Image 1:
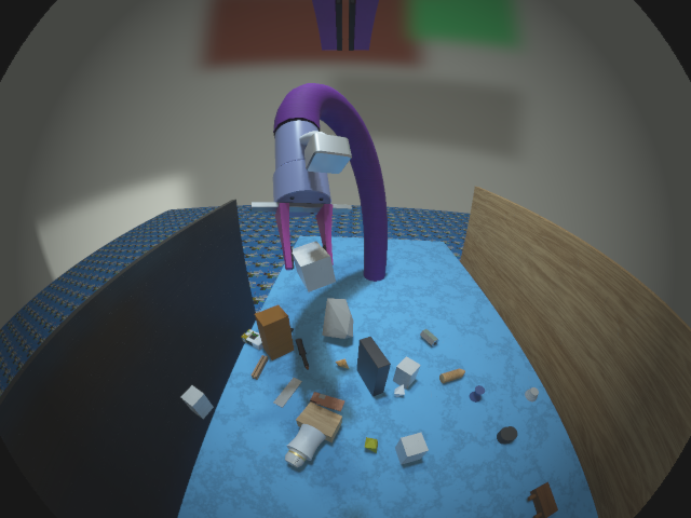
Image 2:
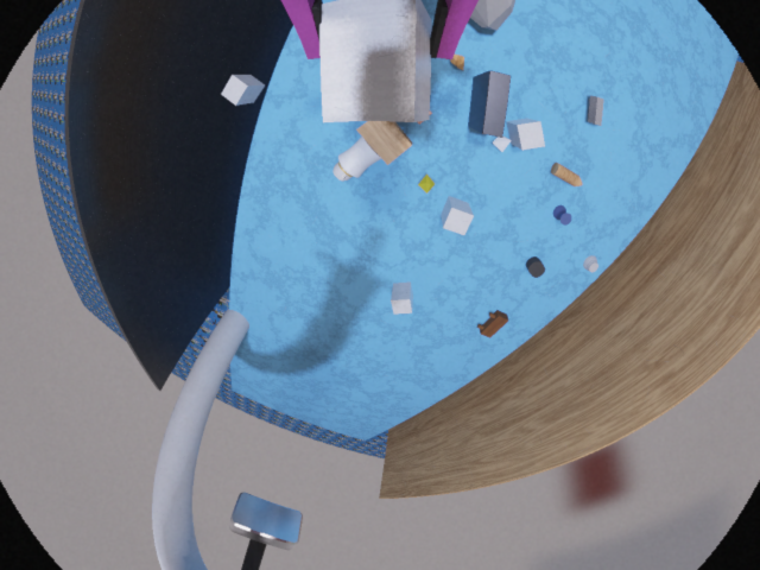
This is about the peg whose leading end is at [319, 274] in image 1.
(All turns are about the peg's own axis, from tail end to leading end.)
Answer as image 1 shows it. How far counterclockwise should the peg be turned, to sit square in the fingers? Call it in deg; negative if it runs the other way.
-18

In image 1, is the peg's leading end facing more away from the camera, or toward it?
toward
